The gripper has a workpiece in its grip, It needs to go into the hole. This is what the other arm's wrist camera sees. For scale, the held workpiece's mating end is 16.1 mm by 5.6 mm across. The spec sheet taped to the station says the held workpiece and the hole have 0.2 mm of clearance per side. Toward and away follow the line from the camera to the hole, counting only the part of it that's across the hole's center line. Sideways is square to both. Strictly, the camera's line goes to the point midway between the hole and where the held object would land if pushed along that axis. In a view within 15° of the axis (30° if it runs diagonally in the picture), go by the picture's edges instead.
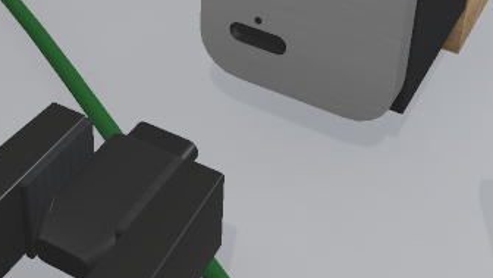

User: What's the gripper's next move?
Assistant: It's lined up and straight, so push it straight in.
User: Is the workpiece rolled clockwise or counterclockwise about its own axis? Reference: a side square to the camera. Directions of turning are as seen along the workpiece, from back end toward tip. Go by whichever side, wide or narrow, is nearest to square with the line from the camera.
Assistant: counterclockwise
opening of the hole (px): (257, 38)
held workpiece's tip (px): (167, 139)
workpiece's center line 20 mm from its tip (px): (116, 197)
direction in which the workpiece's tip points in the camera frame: [0.48, -0.40, 0.78]
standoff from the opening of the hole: 44 mm
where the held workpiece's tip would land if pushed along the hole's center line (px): (257, 38)
